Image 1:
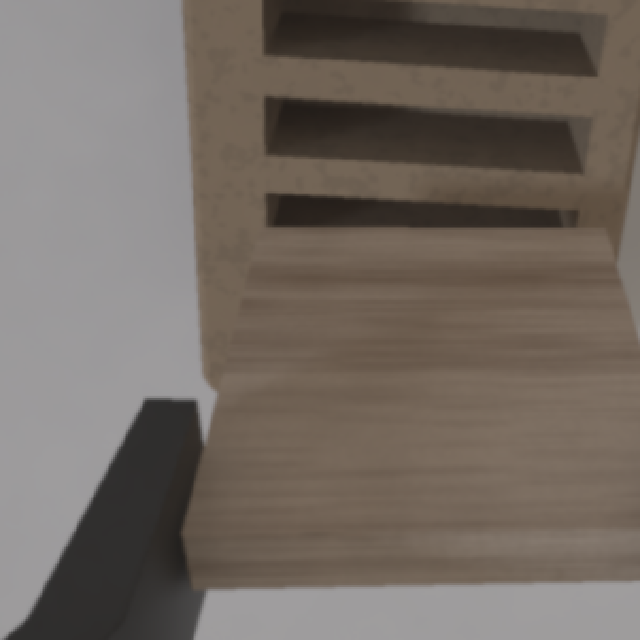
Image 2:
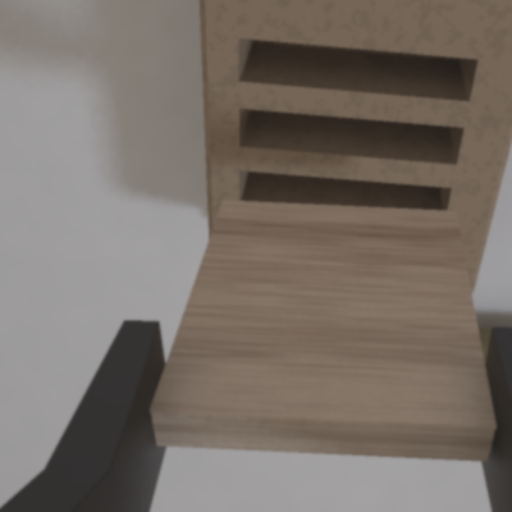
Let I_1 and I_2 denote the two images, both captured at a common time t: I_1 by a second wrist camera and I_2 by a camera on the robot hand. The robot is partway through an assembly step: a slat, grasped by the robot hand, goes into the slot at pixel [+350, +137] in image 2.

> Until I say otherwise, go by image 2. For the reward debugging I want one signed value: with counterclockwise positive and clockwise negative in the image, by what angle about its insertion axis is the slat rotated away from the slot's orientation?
3°
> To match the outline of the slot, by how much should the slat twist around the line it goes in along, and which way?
Clockwise, 3°.
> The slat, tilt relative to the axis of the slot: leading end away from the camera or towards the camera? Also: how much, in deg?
2° away
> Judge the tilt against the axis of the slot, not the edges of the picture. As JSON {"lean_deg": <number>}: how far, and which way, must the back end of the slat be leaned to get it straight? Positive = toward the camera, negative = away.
{"lean_deg": -2}
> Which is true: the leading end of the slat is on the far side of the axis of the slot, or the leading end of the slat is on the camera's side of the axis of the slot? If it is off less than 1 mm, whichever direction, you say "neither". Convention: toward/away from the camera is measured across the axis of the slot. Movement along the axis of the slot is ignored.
far side
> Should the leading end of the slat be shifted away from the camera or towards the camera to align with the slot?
towards
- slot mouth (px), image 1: (422, 228)
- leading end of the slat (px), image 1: (434, 249)
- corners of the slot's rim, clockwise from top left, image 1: (265, 192), (579, 210), (571, 262), (266, 246)
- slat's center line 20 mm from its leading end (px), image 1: (437, 353)
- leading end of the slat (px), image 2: (339, 220)
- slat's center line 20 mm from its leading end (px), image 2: (333, 292)
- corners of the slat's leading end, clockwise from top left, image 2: (222, 199), (456, 210), (452, 240), (225, 229)
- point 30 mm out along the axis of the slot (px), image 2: (347, 231)
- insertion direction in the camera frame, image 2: [0.02, -0.57, 0.82]
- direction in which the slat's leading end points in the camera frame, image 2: [0.03, -0.54, 0.84]
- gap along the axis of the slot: 17.9 mm
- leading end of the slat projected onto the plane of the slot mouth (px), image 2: (341, 166)
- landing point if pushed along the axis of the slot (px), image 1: (433, 184)
